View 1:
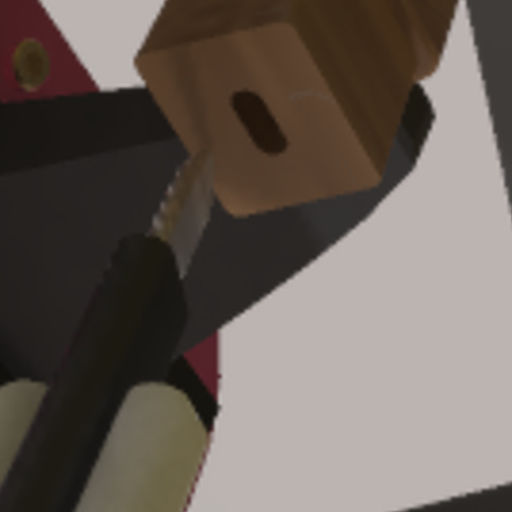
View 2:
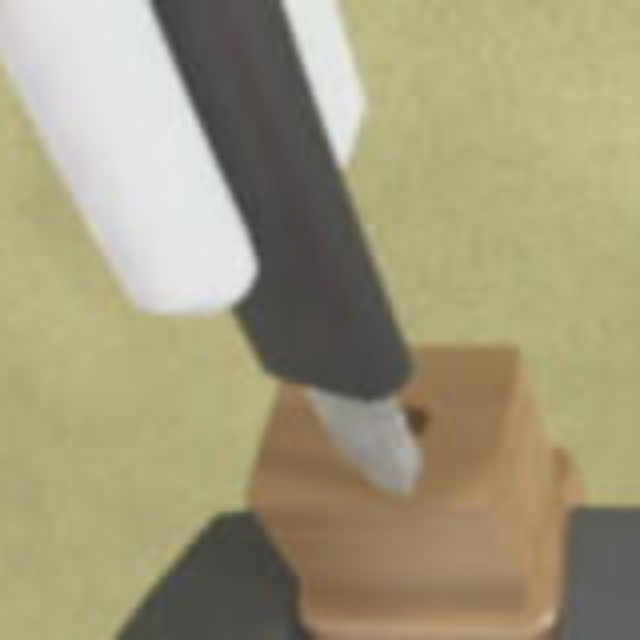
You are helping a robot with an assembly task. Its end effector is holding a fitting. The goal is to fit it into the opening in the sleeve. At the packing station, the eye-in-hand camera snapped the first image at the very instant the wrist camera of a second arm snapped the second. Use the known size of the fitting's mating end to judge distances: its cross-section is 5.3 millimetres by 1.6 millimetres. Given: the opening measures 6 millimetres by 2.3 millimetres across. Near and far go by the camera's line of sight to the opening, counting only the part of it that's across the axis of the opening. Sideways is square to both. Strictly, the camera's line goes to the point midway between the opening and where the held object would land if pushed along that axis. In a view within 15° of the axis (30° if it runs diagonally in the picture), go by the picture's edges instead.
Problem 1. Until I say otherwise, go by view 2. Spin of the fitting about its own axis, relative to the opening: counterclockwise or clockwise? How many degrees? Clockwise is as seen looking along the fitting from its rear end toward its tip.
clockwise, 17 degrees
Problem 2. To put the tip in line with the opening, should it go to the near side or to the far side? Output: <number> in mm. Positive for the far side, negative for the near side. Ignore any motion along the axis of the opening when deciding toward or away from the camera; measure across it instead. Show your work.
View 2: tip at (395, 487), opening at (382, 422)
View 1: tip at (209, 158), opening at (259, 122)
Let g be the gap along the axis, d the offset away from view 2's camera, and s the offset to the right in view 2
s ≈ -1.0 mm
In view 2 it looks -3.6 mm out along the axis: 0.66 g + 0.75 d + 0.01 s = -3.6
In view 1 it looks 3.3 mm out along the axis: 0.72 g - 0.67 d + 0.18 s = 3.3
Solving: g = 0.2 mm, d = -5.0 mm
=> 5.0
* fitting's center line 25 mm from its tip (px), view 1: (68, 473)
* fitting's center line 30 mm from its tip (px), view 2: (200, 49)
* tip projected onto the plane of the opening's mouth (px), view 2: (396, 489)
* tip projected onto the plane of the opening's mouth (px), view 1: (209, 156)
